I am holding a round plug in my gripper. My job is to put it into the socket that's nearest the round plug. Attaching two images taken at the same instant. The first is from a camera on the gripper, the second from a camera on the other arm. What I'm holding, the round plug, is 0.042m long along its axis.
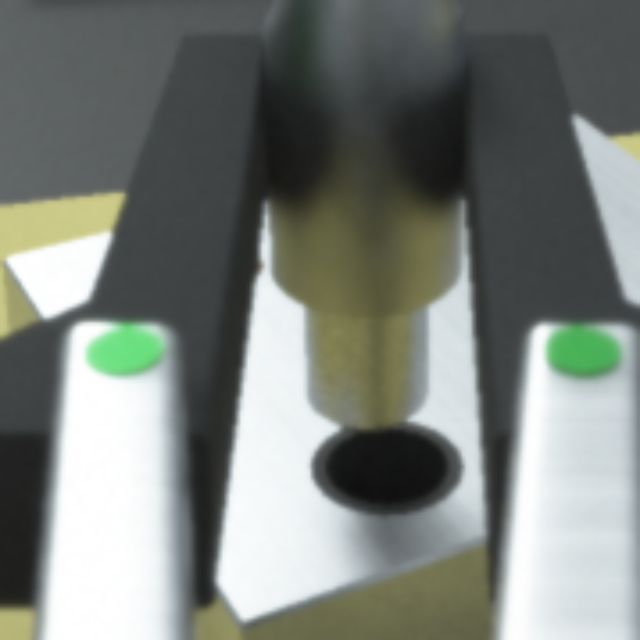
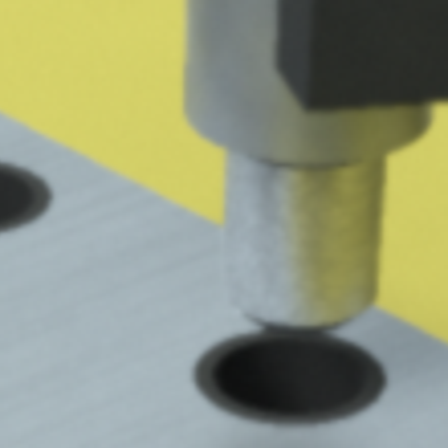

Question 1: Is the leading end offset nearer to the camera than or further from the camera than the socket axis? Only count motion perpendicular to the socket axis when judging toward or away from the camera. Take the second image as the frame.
nearer
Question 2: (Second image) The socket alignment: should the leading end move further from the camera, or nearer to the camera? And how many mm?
1.7 mm further
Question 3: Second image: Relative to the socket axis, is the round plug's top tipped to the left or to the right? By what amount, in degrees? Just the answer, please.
0 deg
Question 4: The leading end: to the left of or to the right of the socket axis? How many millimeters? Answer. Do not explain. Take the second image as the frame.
0.4 mm right
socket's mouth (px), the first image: (387, 466)
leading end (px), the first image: (367, 407)
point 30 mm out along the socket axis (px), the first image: (386, 159)
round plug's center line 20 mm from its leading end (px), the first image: (365, 201)
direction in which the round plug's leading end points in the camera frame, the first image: [0.00, 0.92, 0.38]
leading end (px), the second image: (298, 309)
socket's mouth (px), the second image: (289, 376)
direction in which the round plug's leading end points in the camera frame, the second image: [0.00, 0.77, 0.64]
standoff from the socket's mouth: 6.1 mm
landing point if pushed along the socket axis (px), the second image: (294, 388)
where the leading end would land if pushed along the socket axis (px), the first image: (367, 465)
